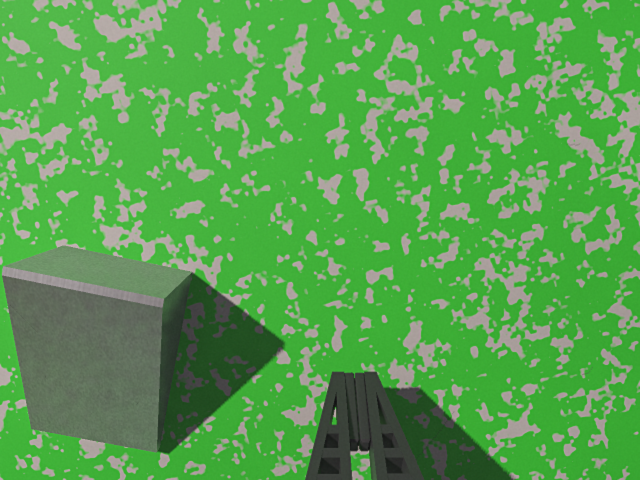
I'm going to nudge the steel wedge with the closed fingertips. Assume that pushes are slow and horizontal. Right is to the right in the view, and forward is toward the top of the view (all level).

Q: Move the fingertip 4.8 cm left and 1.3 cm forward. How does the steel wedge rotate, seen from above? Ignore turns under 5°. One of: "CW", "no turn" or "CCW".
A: CCW

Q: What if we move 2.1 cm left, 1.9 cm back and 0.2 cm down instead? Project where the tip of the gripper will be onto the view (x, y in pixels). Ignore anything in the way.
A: (271, 445)

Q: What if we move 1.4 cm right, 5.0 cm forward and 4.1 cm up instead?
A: (462, 181)

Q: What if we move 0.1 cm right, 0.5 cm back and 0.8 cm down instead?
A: (353, 383)
